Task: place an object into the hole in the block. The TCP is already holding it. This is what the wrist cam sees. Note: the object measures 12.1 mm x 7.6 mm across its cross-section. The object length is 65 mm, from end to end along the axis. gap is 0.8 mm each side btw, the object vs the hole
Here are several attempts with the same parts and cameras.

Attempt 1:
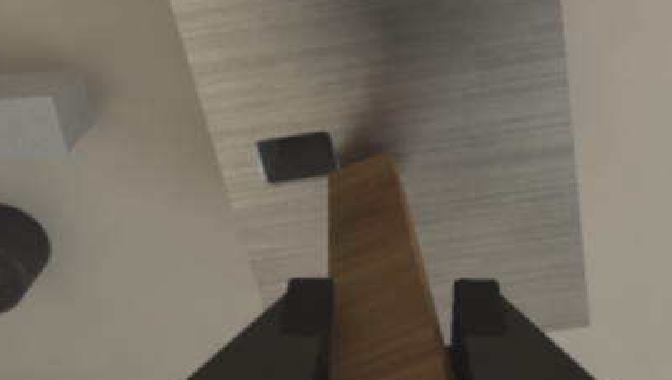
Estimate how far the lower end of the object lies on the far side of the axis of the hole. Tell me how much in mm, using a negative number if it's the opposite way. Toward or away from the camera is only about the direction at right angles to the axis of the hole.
+0.3
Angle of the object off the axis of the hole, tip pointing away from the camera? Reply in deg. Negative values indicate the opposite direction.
+10
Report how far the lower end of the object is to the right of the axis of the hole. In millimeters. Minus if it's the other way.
+13.2
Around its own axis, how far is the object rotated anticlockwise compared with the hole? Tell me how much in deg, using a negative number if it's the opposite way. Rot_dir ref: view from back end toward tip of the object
+10

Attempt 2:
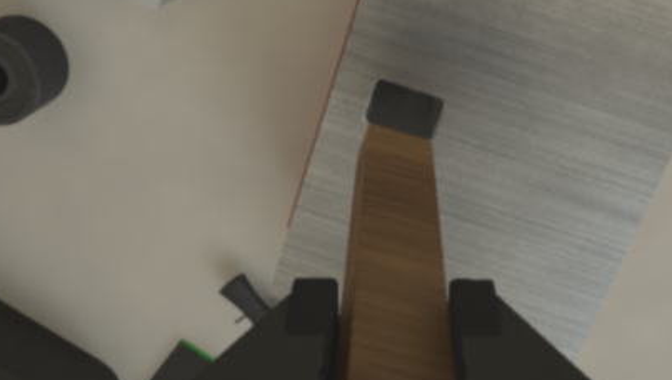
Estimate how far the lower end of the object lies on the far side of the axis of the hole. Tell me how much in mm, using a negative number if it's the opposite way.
+4.3
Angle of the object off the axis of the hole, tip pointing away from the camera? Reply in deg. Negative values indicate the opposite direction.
-5
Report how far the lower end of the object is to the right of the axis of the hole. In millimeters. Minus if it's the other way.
-0.7
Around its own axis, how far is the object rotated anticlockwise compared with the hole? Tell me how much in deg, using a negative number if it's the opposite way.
-1

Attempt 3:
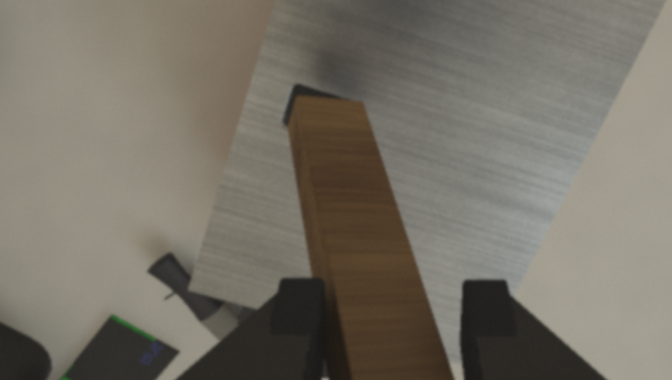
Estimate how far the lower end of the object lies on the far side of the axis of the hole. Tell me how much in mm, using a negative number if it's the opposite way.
-4.9
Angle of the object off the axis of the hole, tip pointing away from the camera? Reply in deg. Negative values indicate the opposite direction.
-9
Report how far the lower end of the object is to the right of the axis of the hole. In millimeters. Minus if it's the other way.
+0.7
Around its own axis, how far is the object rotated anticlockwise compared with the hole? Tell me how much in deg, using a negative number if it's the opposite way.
+3

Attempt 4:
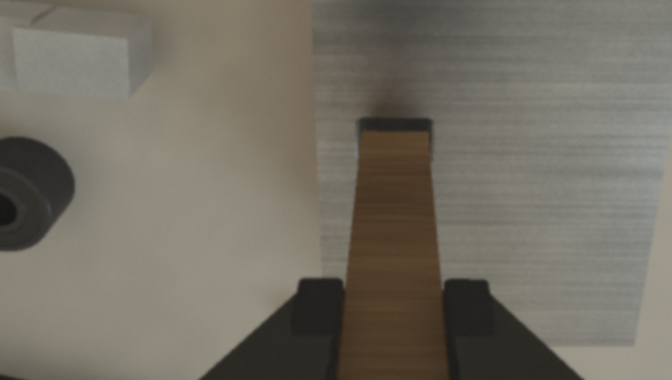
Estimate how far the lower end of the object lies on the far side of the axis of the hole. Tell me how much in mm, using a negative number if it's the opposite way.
0.0
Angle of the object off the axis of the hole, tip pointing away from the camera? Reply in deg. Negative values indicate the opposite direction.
0
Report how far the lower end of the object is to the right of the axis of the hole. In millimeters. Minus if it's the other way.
0.0
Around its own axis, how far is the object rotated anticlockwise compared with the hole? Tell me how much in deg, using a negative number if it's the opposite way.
0

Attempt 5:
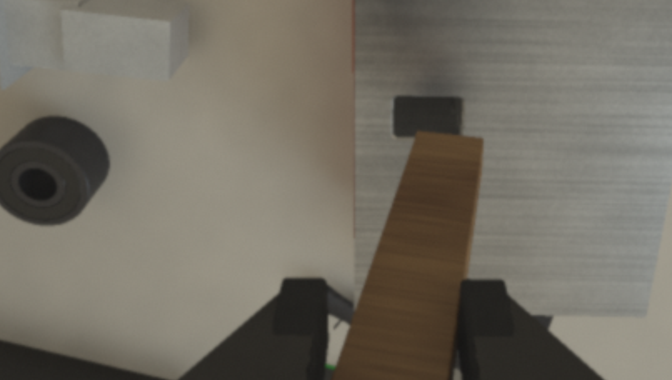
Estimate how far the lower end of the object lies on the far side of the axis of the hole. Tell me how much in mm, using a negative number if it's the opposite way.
+0.7
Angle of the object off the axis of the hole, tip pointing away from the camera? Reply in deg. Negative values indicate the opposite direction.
+2
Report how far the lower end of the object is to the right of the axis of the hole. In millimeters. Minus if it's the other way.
+3.4
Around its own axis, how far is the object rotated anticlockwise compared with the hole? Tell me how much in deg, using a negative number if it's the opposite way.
+1

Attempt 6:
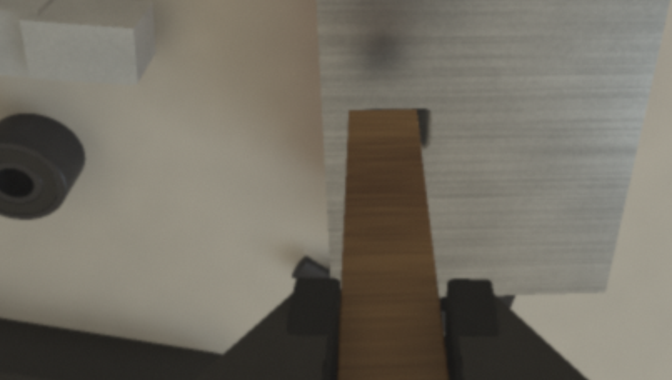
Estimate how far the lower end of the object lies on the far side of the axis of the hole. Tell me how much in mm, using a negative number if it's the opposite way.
-9.6
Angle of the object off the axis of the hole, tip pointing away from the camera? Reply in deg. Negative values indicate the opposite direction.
0
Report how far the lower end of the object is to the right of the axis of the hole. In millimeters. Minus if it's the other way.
-2.3
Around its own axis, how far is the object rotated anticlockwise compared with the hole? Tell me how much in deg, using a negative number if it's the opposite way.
0

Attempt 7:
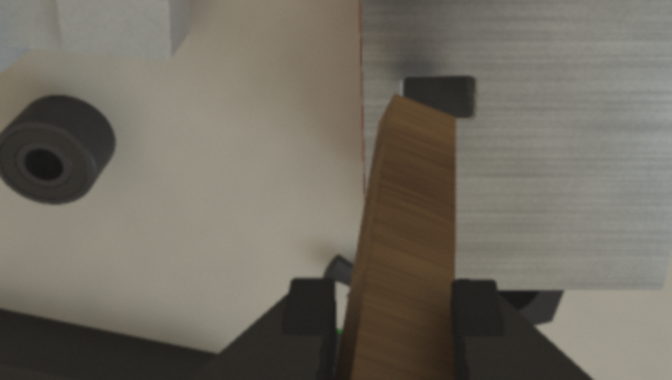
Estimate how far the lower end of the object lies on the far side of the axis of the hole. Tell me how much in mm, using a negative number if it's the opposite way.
-1.3
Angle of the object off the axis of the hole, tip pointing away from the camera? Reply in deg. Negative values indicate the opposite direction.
-5
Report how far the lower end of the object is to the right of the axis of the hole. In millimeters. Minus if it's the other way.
-4.4
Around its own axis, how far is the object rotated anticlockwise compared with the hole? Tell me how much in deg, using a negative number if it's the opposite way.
-23

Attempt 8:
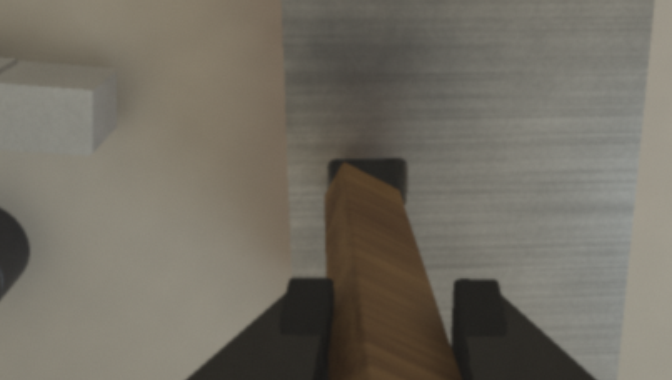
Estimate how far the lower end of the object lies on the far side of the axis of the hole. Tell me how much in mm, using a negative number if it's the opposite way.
+1.8
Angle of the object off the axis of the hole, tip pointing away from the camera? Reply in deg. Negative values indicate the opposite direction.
+7
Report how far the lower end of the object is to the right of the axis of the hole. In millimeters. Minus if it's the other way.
-1.1
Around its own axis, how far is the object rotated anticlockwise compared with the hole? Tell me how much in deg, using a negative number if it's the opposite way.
-30
